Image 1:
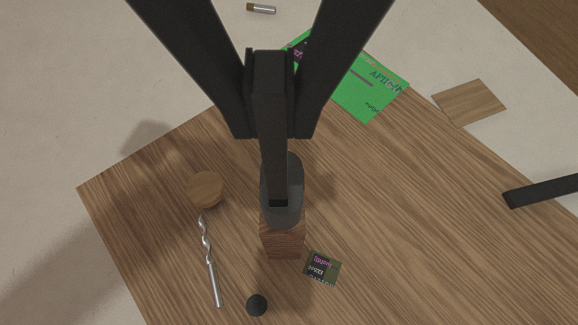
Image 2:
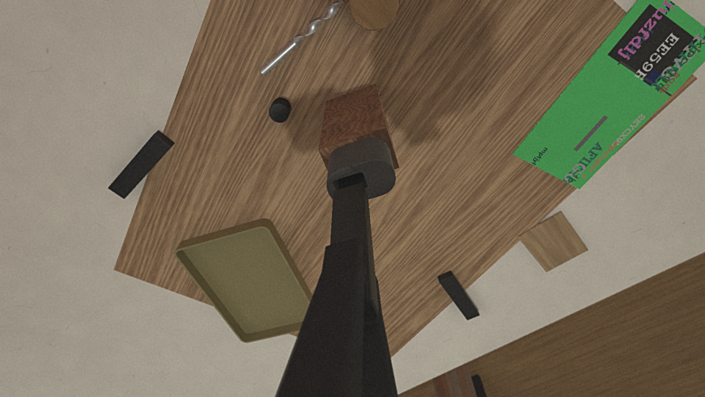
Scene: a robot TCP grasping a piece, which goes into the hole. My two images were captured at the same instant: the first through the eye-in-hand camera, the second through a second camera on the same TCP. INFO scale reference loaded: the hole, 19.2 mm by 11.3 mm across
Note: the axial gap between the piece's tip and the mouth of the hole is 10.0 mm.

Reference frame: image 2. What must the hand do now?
It's lined up and straight, so guide it straight in.
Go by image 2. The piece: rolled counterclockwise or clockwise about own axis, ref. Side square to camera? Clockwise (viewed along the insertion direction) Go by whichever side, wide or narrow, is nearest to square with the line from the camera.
Counterclockwise
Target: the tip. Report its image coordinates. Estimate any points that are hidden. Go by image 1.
(278, 184)
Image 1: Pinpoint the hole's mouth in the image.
(278, 191)
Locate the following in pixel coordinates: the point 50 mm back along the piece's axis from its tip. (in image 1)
(274, 136)
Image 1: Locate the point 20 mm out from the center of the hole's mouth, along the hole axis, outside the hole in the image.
(277, 177)
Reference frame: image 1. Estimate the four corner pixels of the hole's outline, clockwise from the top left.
(269, 175), (288, 175), (288, 206), (268, 206)
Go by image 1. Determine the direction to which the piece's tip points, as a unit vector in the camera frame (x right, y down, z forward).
[0.00, 0.45, 0.89]
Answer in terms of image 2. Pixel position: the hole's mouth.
(350, 184)
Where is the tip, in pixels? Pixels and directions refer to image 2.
(350, 193)
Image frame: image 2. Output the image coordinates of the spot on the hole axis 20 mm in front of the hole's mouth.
(350, 202)
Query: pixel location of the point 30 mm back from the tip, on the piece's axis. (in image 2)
(351, 224)
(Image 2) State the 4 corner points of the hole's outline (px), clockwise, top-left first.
(331, 181), (362, 171), (368, 187), (338, 196)
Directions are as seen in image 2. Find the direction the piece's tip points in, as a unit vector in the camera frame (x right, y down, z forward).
[-0.01, -0.54, 0.84]
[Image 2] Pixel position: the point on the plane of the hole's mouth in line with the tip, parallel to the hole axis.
(350, 184)
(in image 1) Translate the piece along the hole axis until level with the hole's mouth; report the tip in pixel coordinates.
(279, 190)
